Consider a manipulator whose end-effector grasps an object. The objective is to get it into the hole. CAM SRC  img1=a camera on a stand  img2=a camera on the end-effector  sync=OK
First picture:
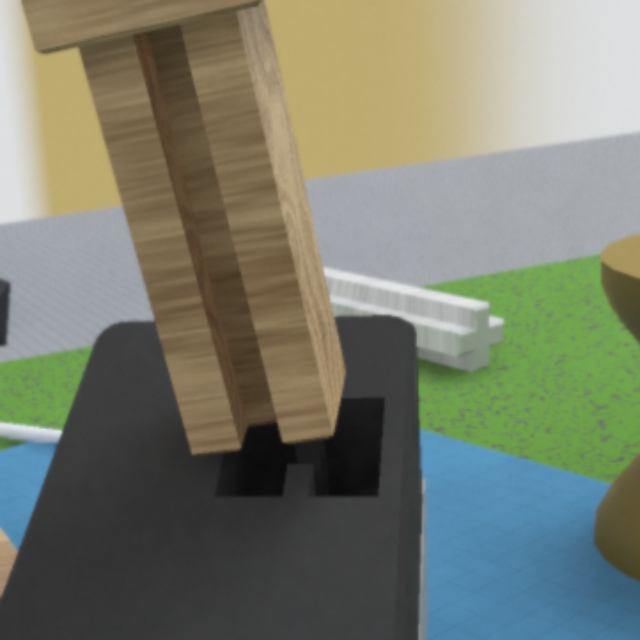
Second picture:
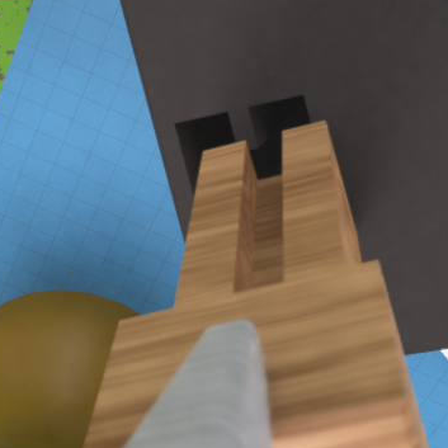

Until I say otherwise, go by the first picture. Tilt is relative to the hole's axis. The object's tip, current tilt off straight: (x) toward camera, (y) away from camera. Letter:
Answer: x
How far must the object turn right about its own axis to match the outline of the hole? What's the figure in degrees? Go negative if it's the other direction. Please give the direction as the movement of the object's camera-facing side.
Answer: 0
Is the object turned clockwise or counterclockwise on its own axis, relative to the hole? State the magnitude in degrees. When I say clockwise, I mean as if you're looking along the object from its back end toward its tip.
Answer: 0 deg
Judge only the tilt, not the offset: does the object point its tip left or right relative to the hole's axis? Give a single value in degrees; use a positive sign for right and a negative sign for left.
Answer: 7
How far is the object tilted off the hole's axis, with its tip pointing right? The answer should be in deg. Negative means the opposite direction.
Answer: 7
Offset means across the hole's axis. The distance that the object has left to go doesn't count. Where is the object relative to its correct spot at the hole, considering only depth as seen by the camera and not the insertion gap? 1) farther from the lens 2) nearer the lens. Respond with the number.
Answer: 1
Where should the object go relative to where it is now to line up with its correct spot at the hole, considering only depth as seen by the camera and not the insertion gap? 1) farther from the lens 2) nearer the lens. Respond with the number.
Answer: 2
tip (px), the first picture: (272, 417)
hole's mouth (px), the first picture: (302, 445)
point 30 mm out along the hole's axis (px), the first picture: (289, 317)
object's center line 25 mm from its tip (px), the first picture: (244, 301)
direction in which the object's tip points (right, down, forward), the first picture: [0.24, 0.88, 0.42]
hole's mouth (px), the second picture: (254, 174)
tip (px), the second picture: (280, 190)
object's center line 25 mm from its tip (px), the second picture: (280, 239)
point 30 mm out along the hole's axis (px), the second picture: (223, 211)
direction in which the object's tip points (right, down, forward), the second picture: [0.06, -0.28, 0.96]
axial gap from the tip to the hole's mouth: 0.4 cm
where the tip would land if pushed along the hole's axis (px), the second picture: (284, 185)
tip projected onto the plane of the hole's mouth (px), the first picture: (274, 433)
